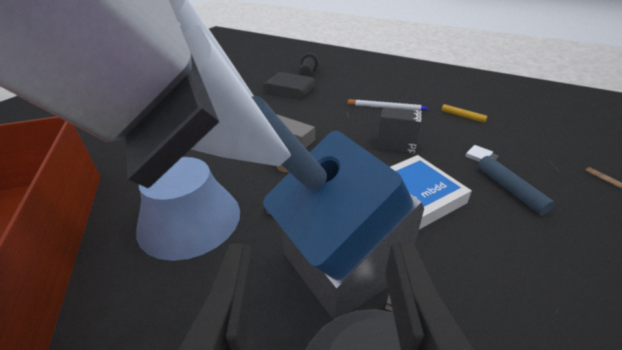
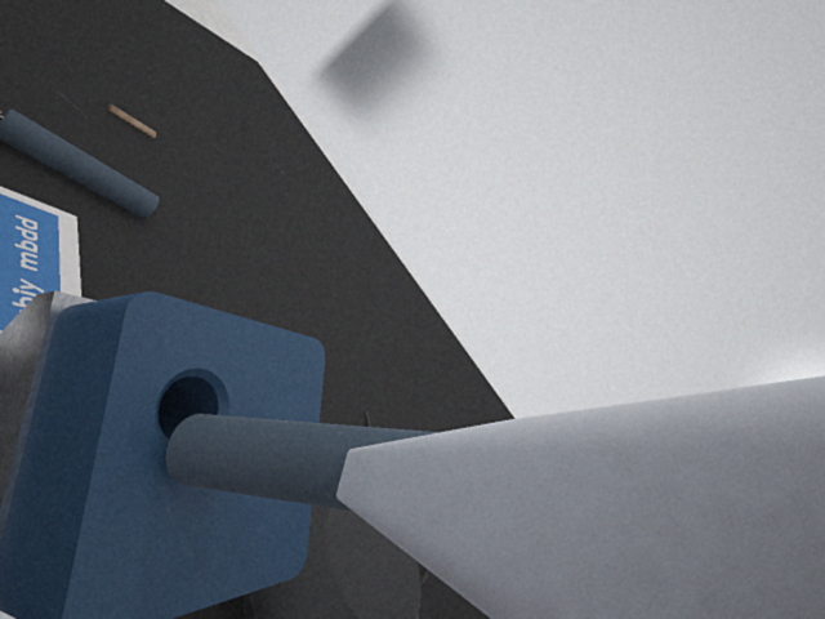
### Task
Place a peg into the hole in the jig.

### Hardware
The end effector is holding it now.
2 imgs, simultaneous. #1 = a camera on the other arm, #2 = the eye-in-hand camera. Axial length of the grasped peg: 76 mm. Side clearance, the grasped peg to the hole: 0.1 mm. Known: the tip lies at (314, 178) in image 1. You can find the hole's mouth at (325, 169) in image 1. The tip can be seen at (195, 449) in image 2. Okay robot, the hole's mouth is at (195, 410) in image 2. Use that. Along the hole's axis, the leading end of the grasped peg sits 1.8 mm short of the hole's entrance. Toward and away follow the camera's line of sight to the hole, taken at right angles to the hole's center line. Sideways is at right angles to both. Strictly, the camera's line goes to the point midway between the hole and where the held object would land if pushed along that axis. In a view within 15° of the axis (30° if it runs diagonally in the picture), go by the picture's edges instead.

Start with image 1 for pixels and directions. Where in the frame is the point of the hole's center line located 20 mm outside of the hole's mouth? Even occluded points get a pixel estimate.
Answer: (311, 152)

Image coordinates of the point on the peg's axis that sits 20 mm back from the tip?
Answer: (301, 164)

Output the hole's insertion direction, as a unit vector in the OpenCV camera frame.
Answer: [0.44, 0.49, 0.75]

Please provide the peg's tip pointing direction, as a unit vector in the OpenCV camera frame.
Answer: [0.39, 0.40, 0.82]

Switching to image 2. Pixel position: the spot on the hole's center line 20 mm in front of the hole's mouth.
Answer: (253, 411)

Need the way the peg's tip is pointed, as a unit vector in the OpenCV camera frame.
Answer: [-0.92, 0.03, 0.38]

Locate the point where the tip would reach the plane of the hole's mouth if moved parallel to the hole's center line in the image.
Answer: (190, 448)

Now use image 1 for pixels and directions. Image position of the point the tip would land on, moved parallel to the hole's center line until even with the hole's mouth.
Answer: (315, 179)

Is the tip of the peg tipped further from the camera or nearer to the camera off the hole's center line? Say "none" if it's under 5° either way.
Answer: further

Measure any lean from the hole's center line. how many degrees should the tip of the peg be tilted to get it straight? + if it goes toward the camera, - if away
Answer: +7°

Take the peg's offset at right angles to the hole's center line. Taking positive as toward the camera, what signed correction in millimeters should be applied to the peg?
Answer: -1.3 mm

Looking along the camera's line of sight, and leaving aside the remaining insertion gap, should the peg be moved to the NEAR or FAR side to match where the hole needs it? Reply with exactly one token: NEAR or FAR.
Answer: FAR

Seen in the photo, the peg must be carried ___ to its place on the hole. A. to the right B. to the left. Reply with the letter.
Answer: A

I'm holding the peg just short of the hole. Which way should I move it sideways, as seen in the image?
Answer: Right.

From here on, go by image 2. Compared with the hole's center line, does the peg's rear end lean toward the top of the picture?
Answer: no

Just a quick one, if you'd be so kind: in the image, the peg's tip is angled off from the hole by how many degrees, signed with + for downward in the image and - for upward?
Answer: -2°
